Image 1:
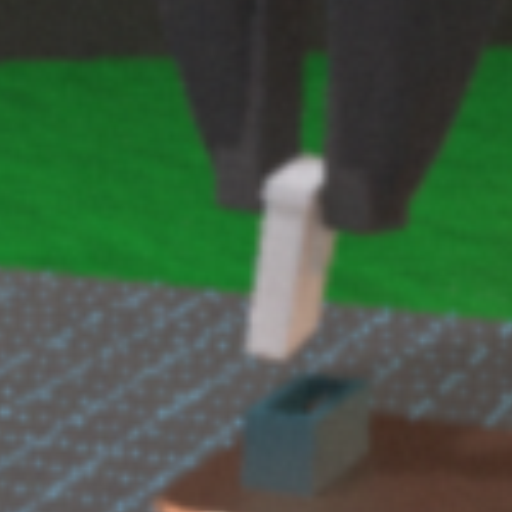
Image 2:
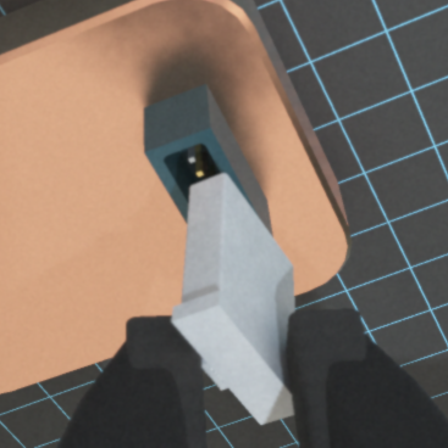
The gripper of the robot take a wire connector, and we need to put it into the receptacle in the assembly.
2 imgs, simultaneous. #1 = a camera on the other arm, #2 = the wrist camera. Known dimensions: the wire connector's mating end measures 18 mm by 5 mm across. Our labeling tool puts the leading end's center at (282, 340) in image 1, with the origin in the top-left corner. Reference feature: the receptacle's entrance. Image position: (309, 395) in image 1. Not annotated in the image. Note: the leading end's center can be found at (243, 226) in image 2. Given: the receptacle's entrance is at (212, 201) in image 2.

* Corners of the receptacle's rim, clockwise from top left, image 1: (261, 410), (311, 376), (355, 381), (306, 416)
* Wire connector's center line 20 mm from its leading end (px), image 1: (305, 183)
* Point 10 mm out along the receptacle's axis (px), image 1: (313, 317)
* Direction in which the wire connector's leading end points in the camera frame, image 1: [-0.09, 0.95, 0.29]
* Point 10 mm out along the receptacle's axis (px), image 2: (216, 255)
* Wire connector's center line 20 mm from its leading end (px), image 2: (241, 357)
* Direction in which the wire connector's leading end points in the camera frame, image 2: [0.03, -0.62, 0.79]
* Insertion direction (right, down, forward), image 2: [-0.06, -0.59, 0.81]
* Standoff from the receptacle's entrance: 7 mm
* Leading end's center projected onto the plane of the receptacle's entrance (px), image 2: (238, 191)
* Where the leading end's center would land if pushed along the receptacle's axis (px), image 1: (280, 392)
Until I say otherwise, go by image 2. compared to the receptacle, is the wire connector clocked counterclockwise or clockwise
counterclockwise
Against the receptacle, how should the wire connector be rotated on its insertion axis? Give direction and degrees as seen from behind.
Clockwise 6°
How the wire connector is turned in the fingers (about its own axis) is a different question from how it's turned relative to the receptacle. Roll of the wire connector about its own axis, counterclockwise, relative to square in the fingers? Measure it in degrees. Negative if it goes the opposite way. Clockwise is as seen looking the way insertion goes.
30
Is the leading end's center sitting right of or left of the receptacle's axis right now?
Right
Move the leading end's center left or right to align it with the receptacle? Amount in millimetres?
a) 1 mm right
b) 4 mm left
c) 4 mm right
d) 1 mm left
b
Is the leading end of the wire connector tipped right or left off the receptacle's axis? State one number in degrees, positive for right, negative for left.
6
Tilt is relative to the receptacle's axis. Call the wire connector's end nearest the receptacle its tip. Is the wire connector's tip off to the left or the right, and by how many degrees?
The right, 6°
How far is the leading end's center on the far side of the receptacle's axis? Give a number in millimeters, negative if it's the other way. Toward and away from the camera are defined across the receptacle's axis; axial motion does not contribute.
-1
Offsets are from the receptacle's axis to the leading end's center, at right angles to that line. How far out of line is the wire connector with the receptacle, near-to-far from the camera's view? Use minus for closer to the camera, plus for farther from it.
-1 mm
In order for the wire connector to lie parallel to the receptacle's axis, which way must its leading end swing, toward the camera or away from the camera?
Away
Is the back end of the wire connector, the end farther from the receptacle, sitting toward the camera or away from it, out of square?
Away from it
